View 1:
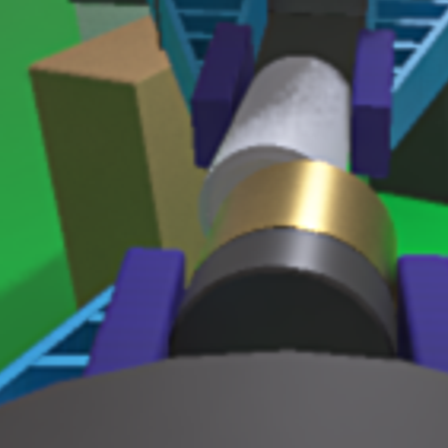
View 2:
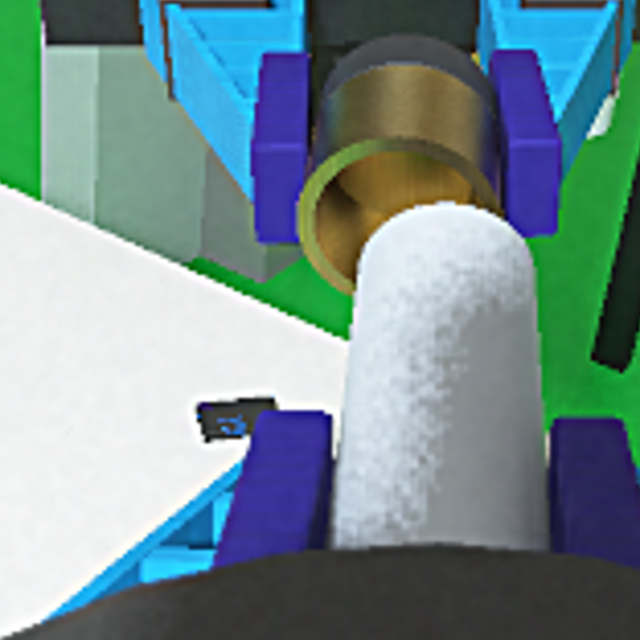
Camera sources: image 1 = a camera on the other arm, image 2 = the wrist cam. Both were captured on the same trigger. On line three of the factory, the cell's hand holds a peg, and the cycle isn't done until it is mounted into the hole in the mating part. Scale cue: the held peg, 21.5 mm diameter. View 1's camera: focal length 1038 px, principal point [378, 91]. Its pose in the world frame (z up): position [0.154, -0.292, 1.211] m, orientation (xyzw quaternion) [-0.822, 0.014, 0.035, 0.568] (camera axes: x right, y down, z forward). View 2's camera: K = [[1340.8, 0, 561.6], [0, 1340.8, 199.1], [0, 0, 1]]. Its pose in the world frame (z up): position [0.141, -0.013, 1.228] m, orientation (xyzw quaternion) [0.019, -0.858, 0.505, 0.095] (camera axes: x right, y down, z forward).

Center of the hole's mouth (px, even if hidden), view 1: [303, 247]
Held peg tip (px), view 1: [267, 216]
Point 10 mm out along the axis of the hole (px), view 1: [309, 216]
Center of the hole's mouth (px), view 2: [400, 225]
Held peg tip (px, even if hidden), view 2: [447, 268]
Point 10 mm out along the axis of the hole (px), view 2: [396, 269]
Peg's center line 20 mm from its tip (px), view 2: [444, 376]
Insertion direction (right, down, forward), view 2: [-0.06, -0.52, 0.85]
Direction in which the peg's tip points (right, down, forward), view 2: [-0.05, -0.55, 0.83]
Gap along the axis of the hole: 9.4 mm
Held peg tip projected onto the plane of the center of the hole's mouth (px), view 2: [448, 227]
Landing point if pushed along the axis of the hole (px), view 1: [259, 245]

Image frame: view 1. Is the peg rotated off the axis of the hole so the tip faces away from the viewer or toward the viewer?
Toward
